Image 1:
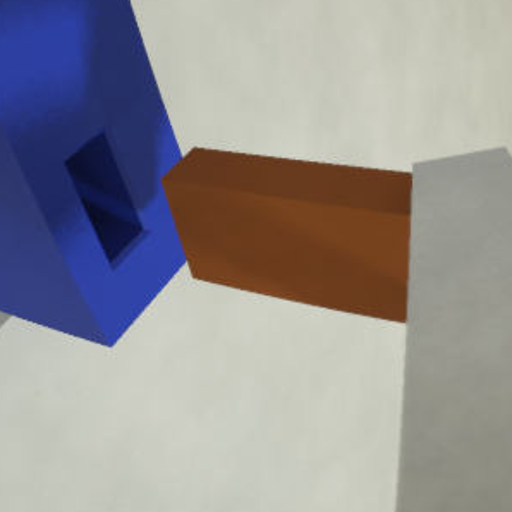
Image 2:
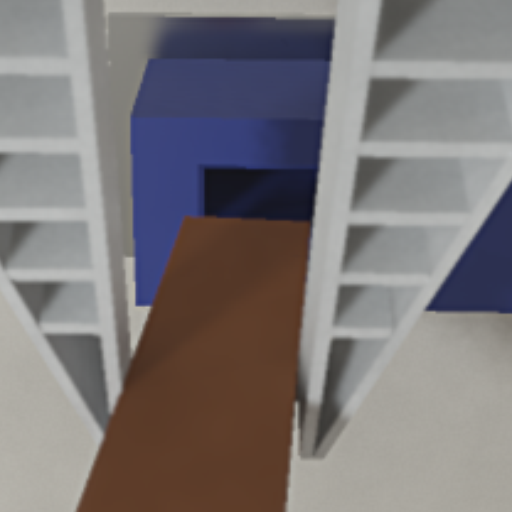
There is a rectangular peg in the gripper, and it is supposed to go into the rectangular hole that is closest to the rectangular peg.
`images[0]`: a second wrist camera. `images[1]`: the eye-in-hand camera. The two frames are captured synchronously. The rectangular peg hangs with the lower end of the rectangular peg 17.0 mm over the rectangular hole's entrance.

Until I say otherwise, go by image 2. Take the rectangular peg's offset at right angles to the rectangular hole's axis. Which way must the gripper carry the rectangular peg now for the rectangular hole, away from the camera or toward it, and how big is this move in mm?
Toward the camera, 2.3 mm.
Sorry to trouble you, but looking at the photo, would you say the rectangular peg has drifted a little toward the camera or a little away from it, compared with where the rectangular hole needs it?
away
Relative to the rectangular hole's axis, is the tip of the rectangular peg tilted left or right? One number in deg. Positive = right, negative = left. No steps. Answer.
+5.0
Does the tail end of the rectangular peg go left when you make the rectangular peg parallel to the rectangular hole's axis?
no
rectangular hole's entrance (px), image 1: (109, 198)
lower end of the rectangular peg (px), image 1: (192, 214)
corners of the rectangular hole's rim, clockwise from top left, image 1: (67, 162), (107, 130), (147, 229), (113, 264)
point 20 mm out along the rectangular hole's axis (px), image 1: (192, 207)
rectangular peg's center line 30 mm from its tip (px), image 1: (349, 241)
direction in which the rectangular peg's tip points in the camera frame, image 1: [-0.91, -0.07, 0.40]
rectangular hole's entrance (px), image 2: (264, 199)
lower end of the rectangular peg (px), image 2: (246, 246)
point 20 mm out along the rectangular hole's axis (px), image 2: (266, 240)
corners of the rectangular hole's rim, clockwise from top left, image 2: (204, 169), (327, 171), (323, 229), (203, 227)
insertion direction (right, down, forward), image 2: [0.04, -0.53, 0.85]
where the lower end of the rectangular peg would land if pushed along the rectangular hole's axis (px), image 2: (245, 212)
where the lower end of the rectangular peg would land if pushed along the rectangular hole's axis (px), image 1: (124, 206)
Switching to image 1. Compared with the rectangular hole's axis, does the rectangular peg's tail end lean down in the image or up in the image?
down
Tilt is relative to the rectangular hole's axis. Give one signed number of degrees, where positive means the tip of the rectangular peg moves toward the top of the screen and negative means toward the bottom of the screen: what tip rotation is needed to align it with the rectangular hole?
-3.7
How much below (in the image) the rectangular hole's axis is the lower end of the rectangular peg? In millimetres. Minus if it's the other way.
+1.1
